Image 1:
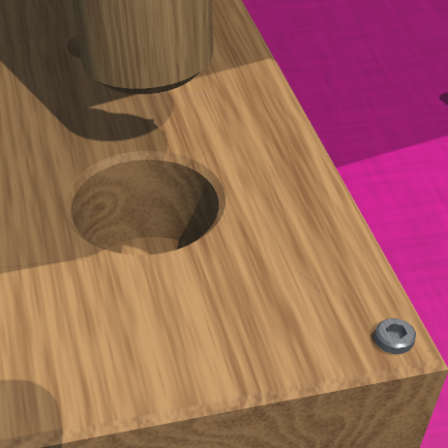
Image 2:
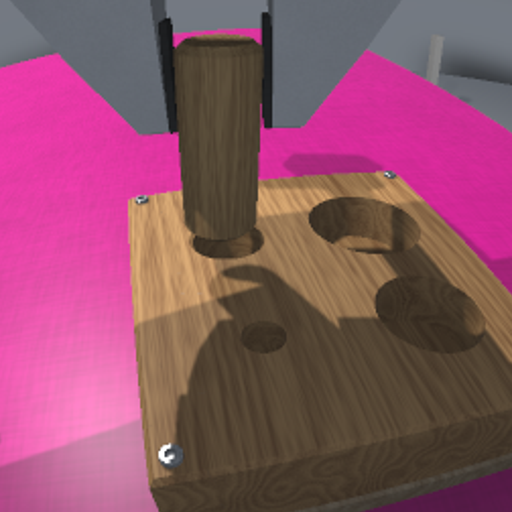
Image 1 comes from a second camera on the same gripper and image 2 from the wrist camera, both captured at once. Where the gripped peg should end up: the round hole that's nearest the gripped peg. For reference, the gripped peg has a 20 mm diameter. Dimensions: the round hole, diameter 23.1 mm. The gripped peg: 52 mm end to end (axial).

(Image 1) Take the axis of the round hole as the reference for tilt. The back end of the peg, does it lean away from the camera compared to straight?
Yes
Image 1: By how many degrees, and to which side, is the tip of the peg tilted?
3° to the right
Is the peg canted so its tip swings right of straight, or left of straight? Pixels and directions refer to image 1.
Right
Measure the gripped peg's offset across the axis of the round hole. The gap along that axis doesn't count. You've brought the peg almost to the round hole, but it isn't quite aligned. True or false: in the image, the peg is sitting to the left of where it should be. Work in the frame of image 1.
False
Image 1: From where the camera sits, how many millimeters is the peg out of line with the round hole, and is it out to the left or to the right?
2 mm, to the right
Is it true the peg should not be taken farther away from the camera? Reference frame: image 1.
Yes
